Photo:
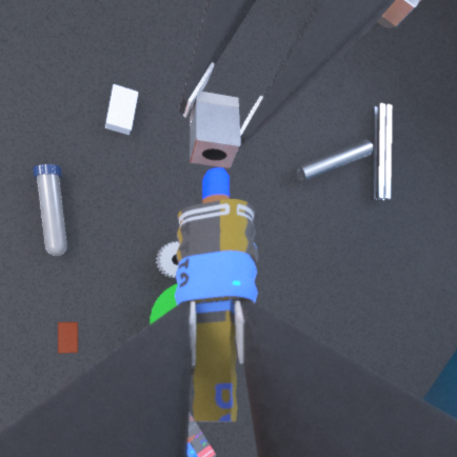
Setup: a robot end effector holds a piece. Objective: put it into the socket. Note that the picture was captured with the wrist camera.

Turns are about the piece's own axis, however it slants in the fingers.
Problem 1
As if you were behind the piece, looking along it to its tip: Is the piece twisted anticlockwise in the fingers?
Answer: yes
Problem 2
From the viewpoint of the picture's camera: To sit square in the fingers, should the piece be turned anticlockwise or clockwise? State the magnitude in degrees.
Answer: 20 degrees clockwise
